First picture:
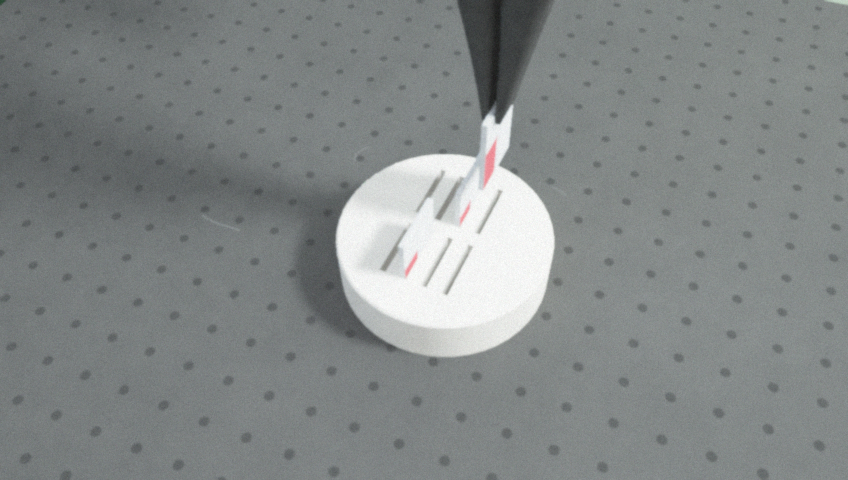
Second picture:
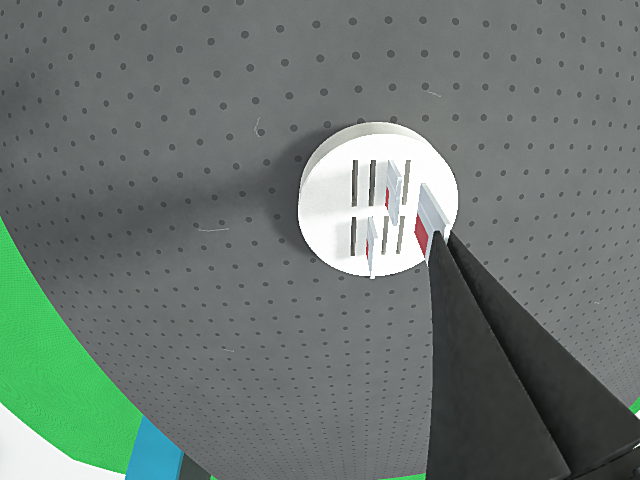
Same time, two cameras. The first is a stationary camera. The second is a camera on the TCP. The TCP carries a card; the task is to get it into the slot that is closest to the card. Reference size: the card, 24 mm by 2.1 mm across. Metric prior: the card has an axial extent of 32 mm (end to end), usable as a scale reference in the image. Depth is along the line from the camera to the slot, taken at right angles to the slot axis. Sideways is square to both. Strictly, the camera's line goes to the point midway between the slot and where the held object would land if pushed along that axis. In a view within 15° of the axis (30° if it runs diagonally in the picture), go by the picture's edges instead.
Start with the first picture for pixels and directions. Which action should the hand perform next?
It's lined up and straight, so guide it straight in.

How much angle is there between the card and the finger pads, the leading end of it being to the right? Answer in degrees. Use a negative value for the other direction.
0

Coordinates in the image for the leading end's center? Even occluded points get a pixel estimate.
(493, 167)

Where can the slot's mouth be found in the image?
(489, 211)

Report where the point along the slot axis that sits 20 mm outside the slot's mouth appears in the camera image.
(492, 176)

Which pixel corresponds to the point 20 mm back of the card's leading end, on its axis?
(496, 128)

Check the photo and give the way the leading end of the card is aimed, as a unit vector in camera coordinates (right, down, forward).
[0.02, 0.60, 0.80]

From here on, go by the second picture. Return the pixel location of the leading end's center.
(419, 208)

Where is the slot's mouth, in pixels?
(406, 183)

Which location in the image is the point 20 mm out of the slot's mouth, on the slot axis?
(416, 203)

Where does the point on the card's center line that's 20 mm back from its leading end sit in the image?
(432, 235)

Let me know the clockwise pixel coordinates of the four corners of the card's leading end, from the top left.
(420, 182), (425, 182), (418, 232), (413, 232)

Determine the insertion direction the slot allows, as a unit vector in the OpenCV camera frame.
[0.00, -0.56, 0.83]

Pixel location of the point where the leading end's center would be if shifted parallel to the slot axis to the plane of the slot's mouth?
(406, 183)

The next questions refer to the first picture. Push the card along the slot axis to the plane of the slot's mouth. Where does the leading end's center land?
(489, 210)
